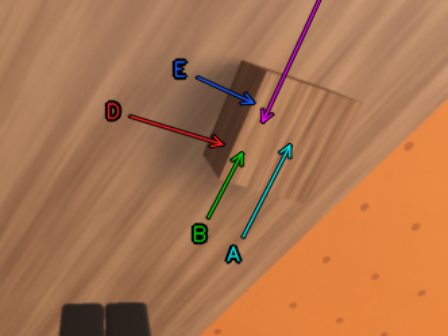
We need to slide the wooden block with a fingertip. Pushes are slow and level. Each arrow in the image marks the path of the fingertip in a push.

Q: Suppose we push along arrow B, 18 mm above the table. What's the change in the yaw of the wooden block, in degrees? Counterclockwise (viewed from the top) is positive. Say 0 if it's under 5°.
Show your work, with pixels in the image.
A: The push goes from (208, 217) to (241, 153).
In the image, it goes mostly up.
The center of mass is at (274, 132).
The push's line passes left of the center of mass.
Pushing up, left of the center of mass, turns it clockwise.
Answer: -17
